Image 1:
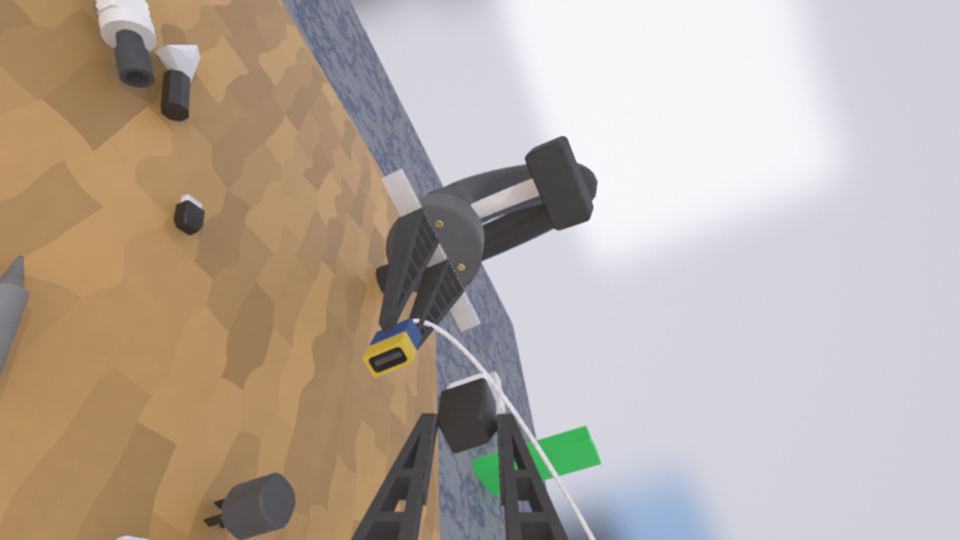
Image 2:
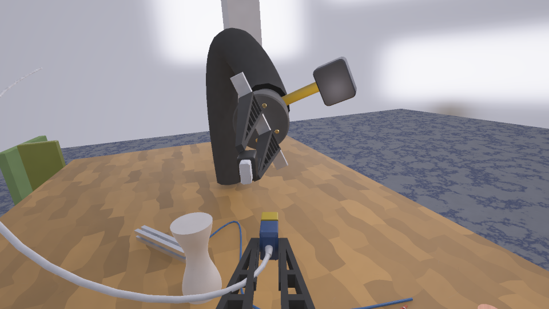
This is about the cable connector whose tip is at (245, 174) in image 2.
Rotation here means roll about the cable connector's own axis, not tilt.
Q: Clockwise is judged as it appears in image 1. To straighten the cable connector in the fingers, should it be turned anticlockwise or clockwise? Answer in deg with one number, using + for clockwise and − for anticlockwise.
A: 21

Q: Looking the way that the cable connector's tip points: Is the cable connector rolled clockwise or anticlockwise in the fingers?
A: Anticlockwise

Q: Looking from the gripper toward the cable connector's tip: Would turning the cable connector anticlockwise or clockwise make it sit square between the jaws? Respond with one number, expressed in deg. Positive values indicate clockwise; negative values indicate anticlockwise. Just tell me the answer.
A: 21

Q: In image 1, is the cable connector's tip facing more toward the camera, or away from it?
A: Away
